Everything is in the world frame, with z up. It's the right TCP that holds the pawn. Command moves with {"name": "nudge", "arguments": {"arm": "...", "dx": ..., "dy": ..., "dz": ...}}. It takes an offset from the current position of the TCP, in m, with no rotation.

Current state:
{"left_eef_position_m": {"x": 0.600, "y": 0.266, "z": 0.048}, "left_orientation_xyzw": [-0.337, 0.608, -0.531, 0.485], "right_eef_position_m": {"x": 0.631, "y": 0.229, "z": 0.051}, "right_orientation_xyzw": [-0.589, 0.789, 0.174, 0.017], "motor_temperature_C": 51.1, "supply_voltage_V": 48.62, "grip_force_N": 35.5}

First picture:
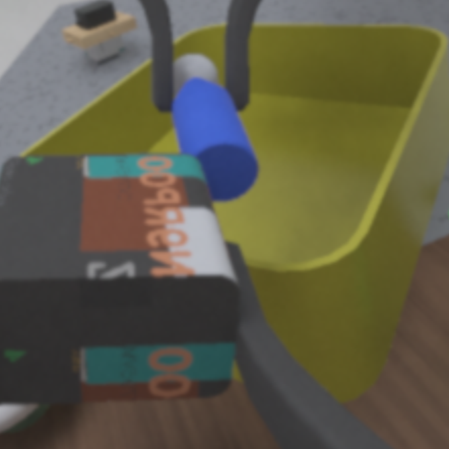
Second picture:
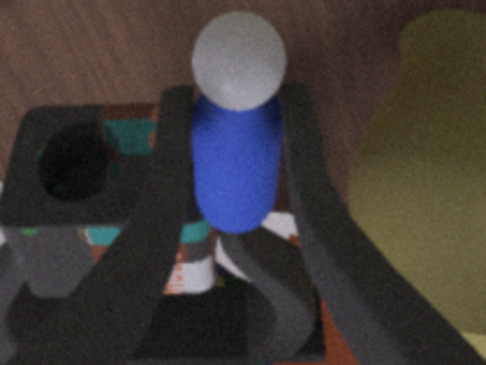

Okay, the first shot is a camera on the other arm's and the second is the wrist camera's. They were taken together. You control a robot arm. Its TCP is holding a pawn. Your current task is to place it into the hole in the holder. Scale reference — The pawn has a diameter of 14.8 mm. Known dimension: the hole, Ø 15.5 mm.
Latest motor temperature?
51.1 C
